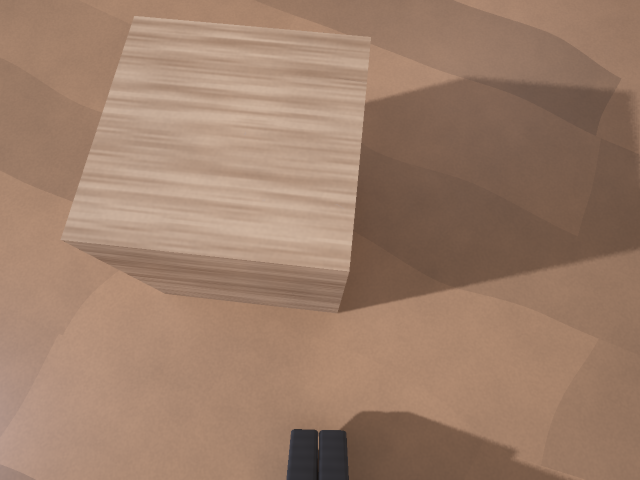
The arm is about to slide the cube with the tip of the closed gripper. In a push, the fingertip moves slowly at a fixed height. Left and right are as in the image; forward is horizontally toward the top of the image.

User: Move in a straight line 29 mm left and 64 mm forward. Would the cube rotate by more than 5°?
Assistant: Yes

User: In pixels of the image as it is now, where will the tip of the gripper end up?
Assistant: (222, 217)

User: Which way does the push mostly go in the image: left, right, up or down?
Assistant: up
